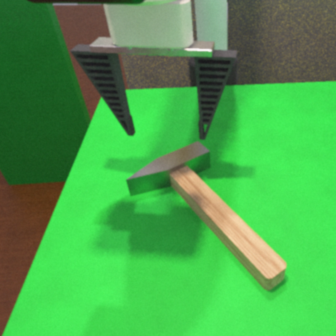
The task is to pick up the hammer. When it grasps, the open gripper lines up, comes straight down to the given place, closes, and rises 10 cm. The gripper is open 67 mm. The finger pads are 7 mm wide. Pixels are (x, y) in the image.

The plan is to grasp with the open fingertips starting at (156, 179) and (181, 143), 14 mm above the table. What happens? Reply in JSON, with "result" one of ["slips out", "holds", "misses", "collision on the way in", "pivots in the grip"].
{"result": "collision on the way in"}
